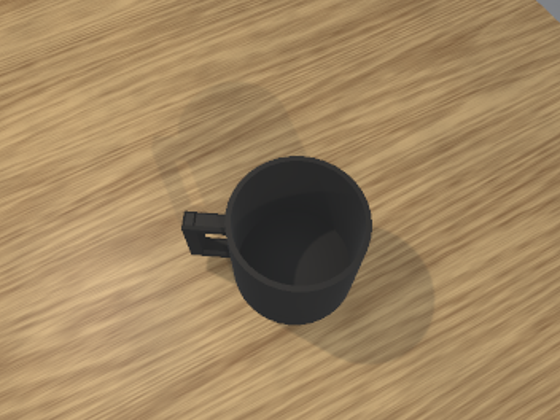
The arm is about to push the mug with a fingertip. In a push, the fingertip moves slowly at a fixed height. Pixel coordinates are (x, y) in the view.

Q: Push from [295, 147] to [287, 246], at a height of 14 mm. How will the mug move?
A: It slides along with almost no turn.
